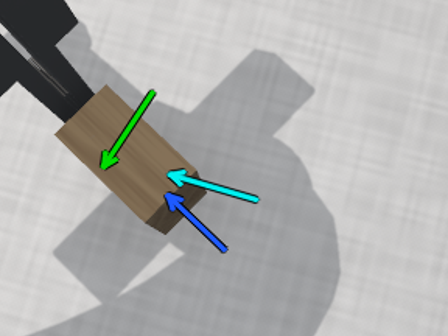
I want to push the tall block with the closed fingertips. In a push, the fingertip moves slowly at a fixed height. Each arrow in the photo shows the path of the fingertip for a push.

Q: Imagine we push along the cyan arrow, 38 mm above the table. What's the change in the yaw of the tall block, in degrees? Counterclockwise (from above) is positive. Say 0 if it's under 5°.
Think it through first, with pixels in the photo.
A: The push goes from (256, 199) to (170, 174).
In the photo, it goes mostly left.
The center of mass is at (138, 167). Projected to the push's height, it's at (135, 163).
The push's line passes through the center of mass.
Pushing left, through the center of mass, slides it with almost no turn.
Answer: 0
